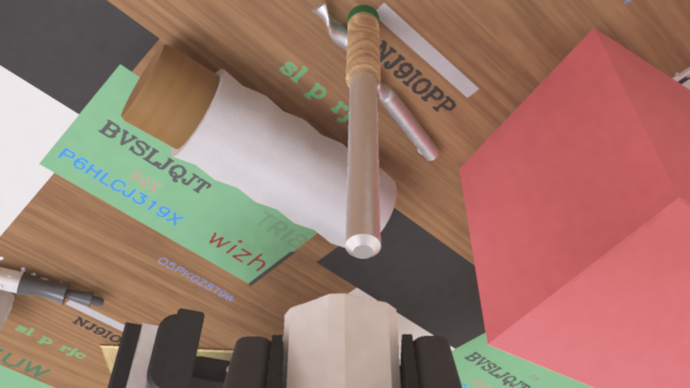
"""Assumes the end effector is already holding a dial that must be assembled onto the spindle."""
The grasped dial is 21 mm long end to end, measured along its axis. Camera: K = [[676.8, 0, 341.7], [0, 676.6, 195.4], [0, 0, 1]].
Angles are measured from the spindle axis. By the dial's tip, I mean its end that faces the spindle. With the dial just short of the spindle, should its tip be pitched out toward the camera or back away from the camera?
Back away from the camera
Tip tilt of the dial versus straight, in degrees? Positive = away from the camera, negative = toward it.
-10°
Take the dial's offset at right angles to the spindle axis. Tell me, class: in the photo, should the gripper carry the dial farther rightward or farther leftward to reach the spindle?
It should carry it farther rightward.
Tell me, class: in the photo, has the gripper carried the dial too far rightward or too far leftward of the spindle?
It has carried it too far leftward.
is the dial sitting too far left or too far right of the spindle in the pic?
too far left
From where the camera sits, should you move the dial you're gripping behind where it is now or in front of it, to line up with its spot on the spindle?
In front
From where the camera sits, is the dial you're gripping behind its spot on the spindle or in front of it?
Behind
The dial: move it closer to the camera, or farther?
Closer
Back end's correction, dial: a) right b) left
b
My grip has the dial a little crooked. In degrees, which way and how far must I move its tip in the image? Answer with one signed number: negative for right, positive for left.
-2°
